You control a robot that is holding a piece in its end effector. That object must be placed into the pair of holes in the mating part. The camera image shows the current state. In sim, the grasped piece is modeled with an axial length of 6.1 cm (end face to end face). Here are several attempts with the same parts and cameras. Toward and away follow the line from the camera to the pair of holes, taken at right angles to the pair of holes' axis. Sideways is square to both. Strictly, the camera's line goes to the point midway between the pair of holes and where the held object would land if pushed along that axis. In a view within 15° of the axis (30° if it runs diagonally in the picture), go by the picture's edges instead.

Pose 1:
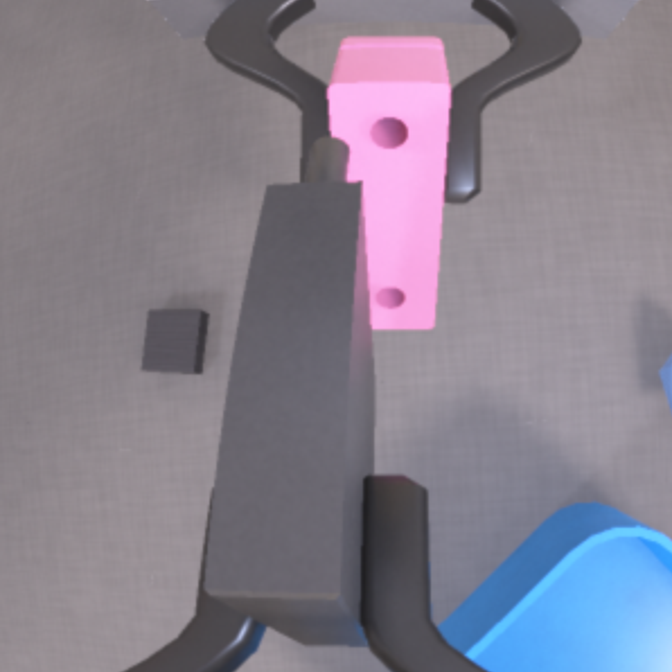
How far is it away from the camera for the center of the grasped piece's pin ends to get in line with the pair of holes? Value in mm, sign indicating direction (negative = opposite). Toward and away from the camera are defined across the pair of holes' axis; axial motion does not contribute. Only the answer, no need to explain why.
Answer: 0.8
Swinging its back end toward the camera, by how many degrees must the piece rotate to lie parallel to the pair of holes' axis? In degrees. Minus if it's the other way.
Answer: 8

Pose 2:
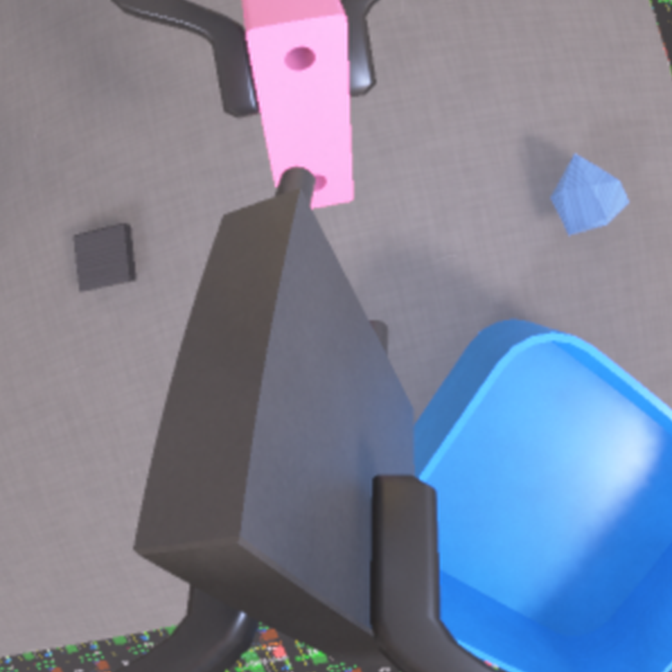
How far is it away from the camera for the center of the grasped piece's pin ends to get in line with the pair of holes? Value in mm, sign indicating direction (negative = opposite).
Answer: 0.0
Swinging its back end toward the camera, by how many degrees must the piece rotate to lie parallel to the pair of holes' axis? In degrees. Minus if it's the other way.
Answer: -16

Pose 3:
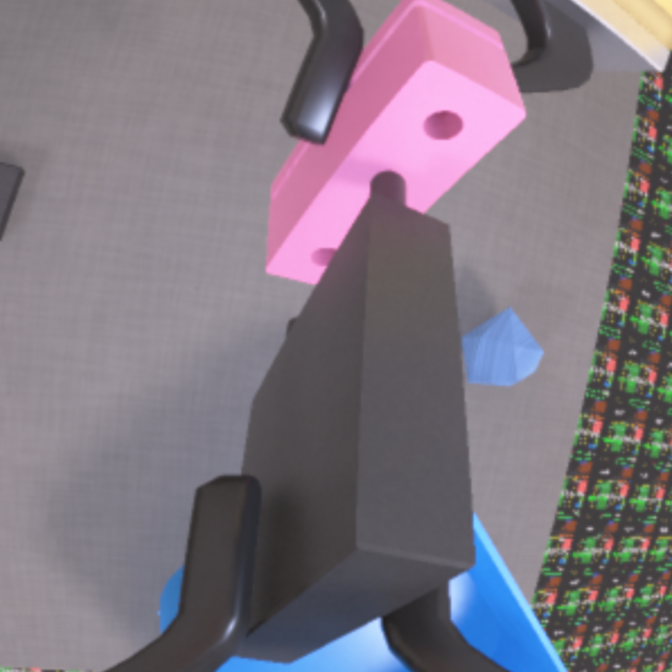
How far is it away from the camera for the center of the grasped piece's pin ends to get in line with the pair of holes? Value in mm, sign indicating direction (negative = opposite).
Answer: -10.7
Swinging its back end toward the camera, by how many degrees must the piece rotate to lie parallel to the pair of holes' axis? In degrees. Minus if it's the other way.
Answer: -13

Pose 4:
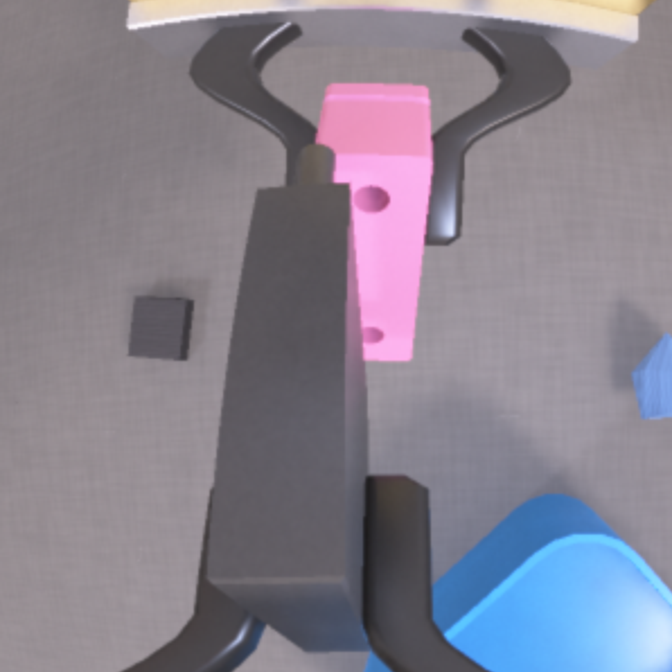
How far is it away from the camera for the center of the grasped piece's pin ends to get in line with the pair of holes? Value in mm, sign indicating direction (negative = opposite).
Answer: 8.0

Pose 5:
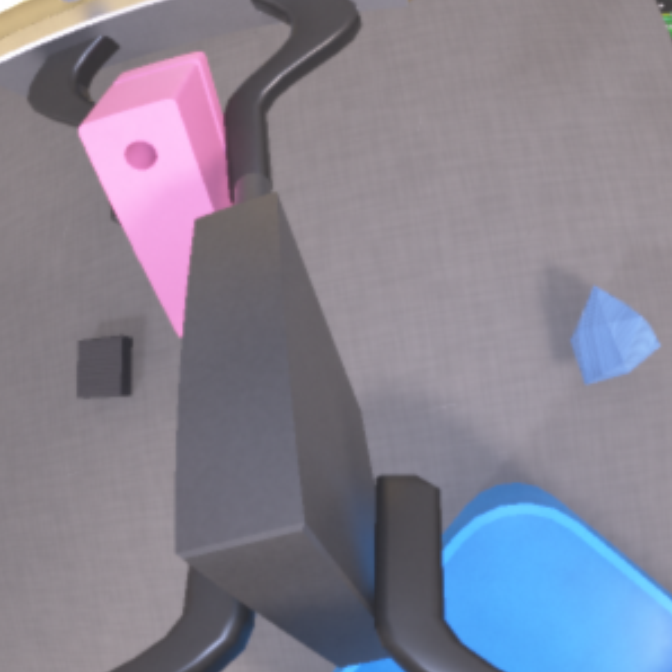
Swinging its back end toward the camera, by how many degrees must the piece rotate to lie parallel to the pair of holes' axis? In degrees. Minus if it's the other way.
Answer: -3

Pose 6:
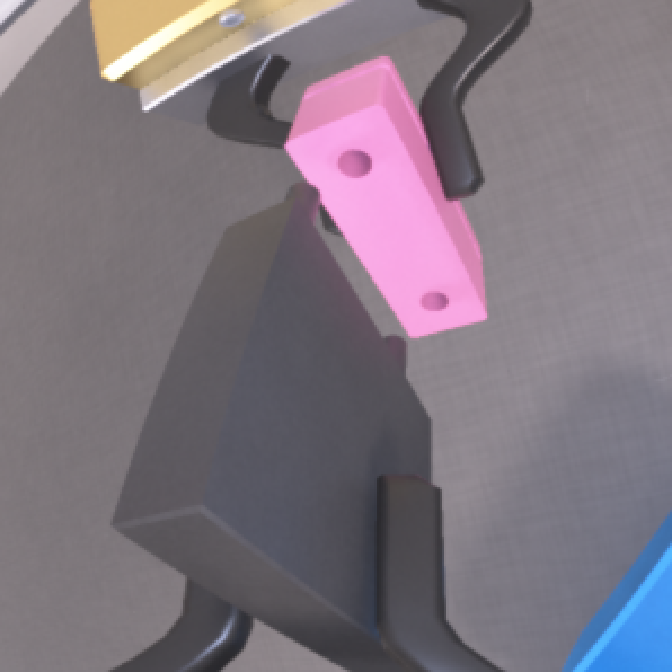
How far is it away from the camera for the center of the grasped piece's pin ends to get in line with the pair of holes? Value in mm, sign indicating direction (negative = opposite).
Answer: -2.2
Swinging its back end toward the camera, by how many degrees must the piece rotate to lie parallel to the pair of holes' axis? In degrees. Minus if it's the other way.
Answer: -5

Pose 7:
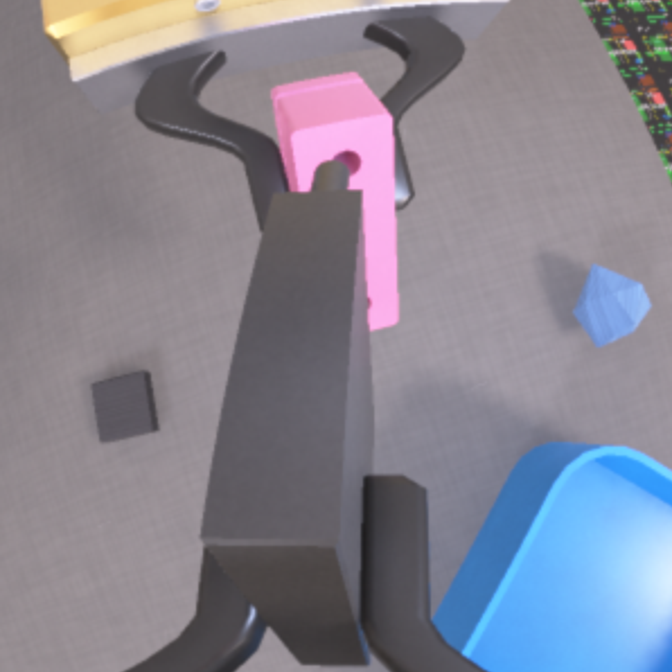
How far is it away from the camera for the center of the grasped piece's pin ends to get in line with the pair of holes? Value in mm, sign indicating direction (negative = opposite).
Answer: 7.6

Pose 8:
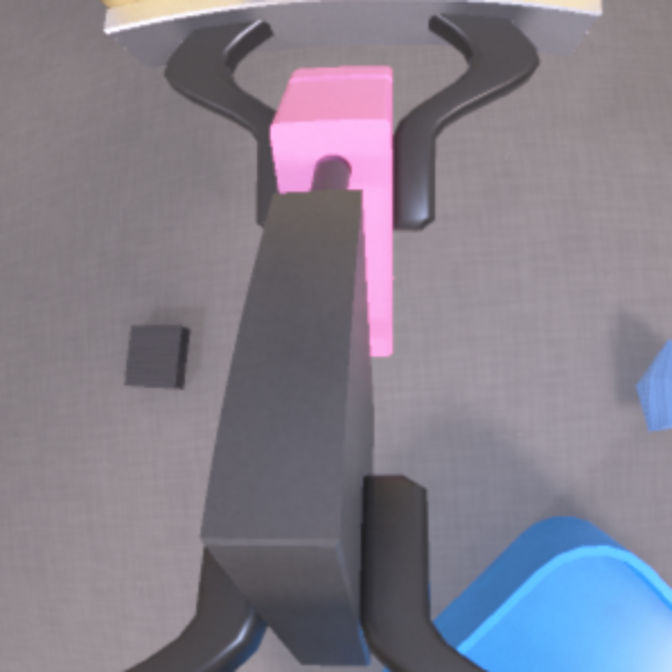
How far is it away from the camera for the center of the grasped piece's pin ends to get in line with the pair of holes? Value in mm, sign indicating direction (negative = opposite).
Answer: 0.0
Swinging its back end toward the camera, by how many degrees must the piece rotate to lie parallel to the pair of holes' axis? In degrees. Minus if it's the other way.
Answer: 0
